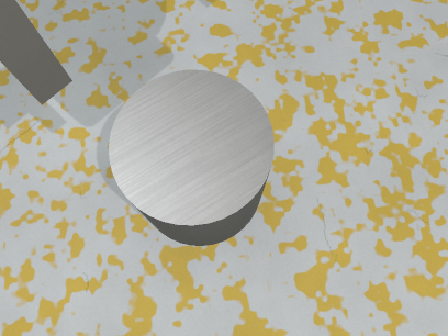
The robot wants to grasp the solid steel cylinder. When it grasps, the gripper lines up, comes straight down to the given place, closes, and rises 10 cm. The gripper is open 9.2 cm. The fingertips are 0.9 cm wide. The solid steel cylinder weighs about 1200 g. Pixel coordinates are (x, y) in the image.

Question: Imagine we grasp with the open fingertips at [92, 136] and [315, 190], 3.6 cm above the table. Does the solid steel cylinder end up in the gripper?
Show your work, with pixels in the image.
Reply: Way in: clear.
The fingers overlap it by 2.1 cm from their tips.
Width at the pads: 5.7 cm
Once gripped, the pads press on it head-on.
Weight: about 1200 g
Center of mass: [197, 166], 0.1 cm horizontally from the middle of where it's gripped
The pads can hold that.
Answer: Yes
